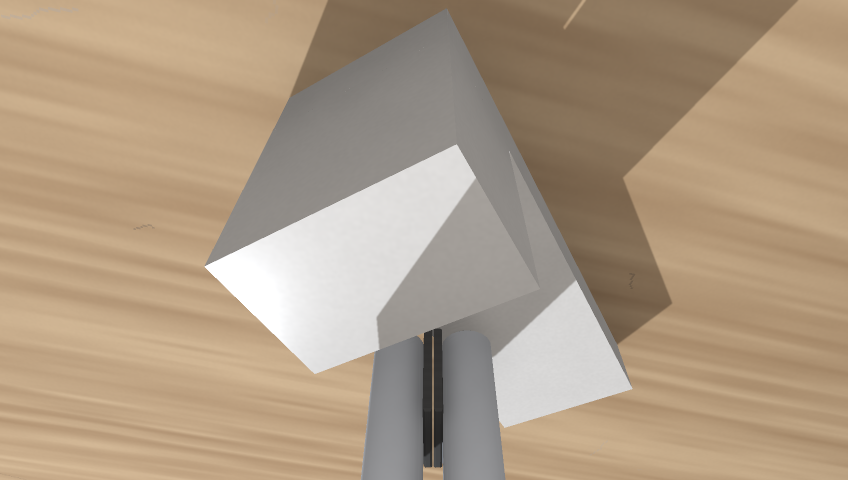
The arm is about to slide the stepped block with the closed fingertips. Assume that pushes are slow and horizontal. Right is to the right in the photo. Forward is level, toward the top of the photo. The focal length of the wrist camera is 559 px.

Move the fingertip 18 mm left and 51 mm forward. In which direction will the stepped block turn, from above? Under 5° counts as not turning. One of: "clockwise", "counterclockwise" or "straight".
clockwise

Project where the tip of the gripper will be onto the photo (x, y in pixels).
(310, 123)

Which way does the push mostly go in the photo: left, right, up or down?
up

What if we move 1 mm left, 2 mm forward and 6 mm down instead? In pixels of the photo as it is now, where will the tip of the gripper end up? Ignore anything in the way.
(427, 327)

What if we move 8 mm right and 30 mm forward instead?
(482, 238)

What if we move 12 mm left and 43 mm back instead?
(383, 474)

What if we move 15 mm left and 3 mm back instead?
(357, 366)
